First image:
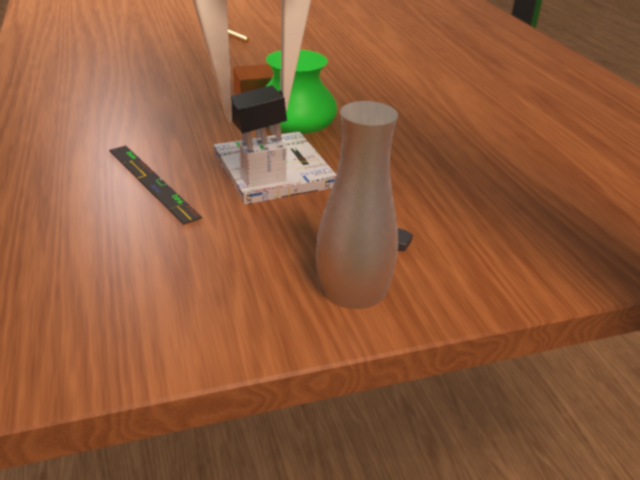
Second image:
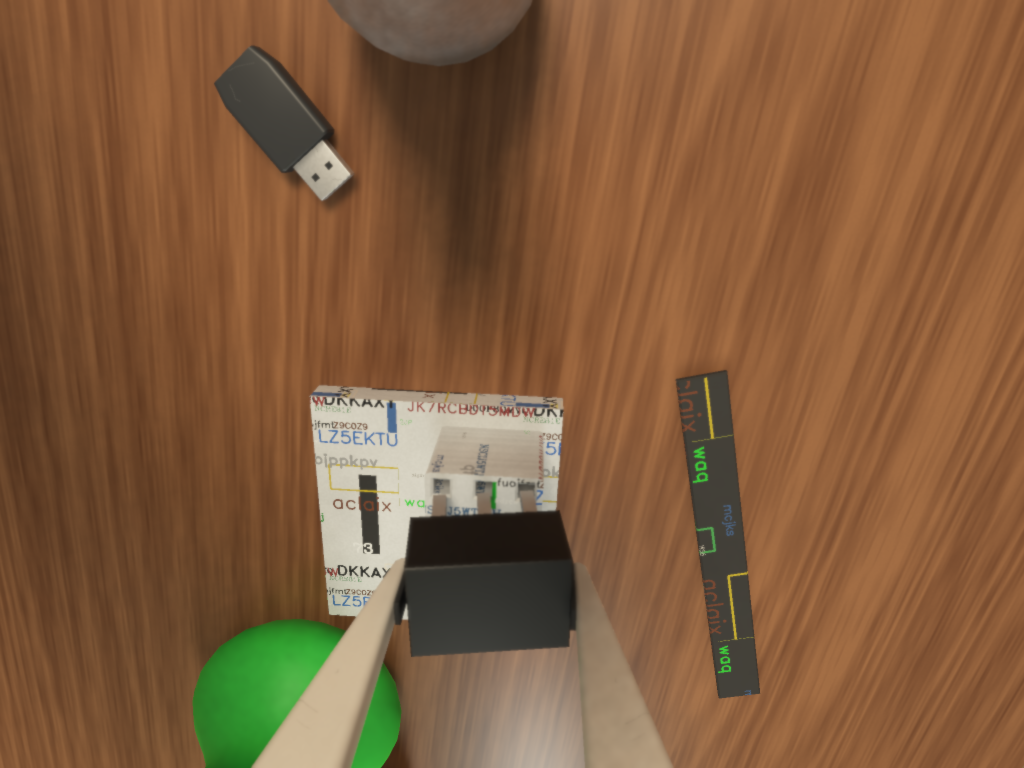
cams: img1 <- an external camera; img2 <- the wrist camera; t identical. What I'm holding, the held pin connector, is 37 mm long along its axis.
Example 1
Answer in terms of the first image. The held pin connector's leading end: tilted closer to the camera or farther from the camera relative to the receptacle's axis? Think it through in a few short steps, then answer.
If it were straight, the held pin connector would be seen about 63° from end-on
It's seen about 61° from end-on
Its back end leans 63 - 61 = 2° closer to the camera, so its leading end points farther from the camera
So: Farther
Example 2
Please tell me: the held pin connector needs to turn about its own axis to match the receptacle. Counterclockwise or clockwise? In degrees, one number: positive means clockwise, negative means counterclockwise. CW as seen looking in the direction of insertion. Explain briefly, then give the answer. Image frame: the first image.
Across its leading end, its midline runs from (245, 145) to (278, 135)
Matched to the receptacle, that would run from (245, 144) to (278, 136)
So it's rolled about 2° counterclockwise
So: +2
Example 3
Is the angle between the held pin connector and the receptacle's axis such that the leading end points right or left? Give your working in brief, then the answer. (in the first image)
Leading end at (262, 140)
30 mm back along its center line: (256, 105)
If it were straight, that would be at (261, 104)
The difference has a component of 4.6 px left
At about 1.32 px/mm, that's 4.6 / 1.32 = 3.5 mm
Its back end leans asin(3.5 / 30) = 7° that way, so its leading end points right
So: Right
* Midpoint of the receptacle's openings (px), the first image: (262, 144)
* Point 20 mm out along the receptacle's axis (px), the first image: (262, 121)
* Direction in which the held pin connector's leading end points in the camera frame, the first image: [0.07, 0.78, 0.62]
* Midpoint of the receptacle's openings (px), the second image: (483, 508)
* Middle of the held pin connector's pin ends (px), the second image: (483, 516)
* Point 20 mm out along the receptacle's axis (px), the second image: (476, 551)
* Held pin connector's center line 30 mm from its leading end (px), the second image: (488, 588)
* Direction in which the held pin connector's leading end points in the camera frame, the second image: [-0.08, -0.37, 0.93]
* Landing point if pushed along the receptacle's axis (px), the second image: (485, 508)
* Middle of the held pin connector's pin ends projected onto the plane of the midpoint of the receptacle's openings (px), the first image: (262, 144)
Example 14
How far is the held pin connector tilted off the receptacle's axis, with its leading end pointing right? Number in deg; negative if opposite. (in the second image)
-7
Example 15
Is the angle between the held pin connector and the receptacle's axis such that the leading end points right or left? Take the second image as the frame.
Left
